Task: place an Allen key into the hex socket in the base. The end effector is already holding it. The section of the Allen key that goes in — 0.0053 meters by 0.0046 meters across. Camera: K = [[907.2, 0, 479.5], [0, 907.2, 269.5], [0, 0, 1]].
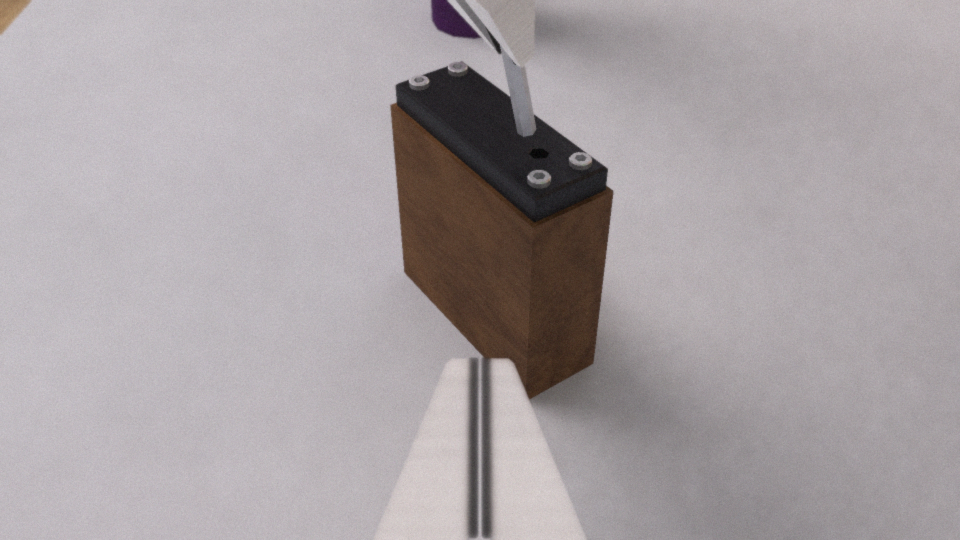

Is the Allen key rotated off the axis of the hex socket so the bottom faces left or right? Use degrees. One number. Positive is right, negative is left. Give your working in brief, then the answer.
Bottom at [527, 132]
20 mm back along its center line: [515, 69]
If it were straight, that would be at [529, 67]
The difference has a component of 14.0 px left
At about 3.85 px/mm, that's 14.0 / 3.85 = 3.6 mm
Its rear end leans asin(3.6 / 20) = 10° that way, so its bottom points right
So: 10
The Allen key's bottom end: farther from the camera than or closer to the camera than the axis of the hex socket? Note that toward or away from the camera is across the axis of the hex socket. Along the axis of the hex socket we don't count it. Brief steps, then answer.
Bottom at [527, 132], hex socket at [539, 152]
Gap along the axis ≈ 7.8 mm
Pushed straight in, it lands at [526, 155]
Its miss has a component of 3.6 px closer to the camera
Scale that way ≈ 2.06 px/mm
Offset = 3.6 / 2.06 = 1.7 mm
So: closer
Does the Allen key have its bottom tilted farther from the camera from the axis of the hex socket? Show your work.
Bottom at [527, 132]
20 mm back along its center line: [515, 69]
If it were straight, that would be at [529, 67]
The difference has a component of 1.6 px closer to the camera
At about 1.96 px/mm, that's 1.6 / 1.96 = 0.8 mm
Its rear end leans asin(0.8 / 20) = 2° that way, so its bottom points farther from the camera
So: yes
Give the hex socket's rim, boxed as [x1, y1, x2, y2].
[529, 147, 548, 157]
